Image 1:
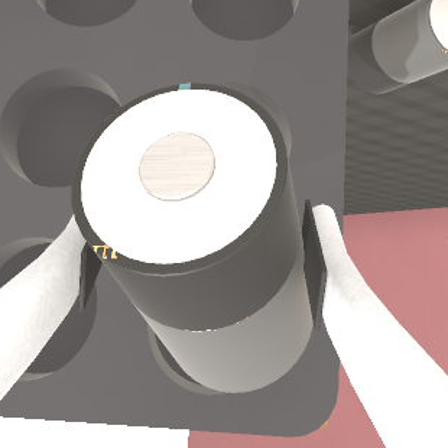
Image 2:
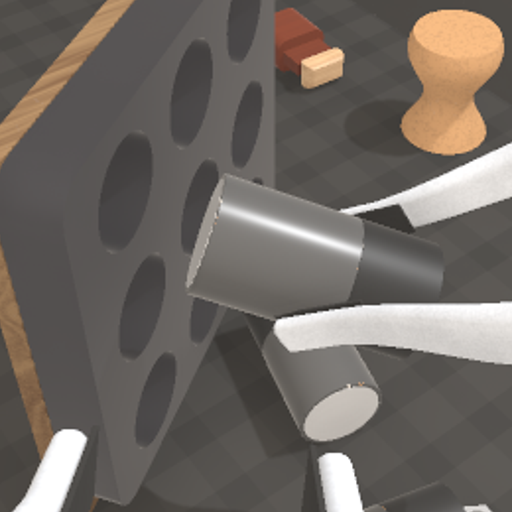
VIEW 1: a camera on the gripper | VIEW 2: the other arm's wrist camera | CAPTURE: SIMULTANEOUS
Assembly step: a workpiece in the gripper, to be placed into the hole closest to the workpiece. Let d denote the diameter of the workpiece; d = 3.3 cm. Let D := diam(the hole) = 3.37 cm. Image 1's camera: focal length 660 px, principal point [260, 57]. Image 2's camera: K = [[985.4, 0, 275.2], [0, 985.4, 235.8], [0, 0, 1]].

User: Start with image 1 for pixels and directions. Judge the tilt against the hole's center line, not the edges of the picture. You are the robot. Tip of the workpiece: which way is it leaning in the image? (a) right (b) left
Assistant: a

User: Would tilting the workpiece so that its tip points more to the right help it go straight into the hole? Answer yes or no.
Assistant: no

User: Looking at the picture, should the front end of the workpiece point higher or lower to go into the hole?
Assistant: higher

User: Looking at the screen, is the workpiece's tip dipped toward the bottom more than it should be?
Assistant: Yes

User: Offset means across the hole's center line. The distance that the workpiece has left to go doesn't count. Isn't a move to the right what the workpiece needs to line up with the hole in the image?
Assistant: No

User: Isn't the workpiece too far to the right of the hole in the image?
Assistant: Yes

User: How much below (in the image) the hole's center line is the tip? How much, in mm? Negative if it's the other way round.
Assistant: -3

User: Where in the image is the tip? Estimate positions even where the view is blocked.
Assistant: [239, 311]

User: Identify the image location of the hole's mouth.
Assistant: [214, 320]

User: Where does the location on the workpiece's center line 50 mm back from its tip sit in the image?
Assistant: [193, 203]

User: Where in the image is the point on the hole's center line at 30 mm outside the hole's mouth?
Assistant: [214, 324]

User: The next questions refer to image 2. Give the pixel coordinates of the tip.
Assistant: [204, 232]

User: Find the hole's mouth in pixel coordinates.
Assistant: [126, 192]

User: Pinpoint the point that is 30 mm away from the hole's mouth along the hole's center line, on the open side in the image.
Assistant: [231, 216]

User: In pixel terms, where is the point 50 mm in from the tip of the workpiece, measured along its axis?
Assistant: [380, 289]

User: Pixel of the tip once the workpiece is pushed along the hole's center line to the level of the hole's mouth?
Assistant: [119, 212]

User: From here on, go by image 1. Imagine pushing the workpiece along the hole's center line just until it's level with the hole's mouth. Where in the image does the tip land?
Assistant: [236, 310]

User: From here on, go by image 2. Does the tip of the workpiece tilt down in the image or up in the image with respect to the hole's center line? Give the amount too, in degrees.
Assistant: Up, 4.6 degrees
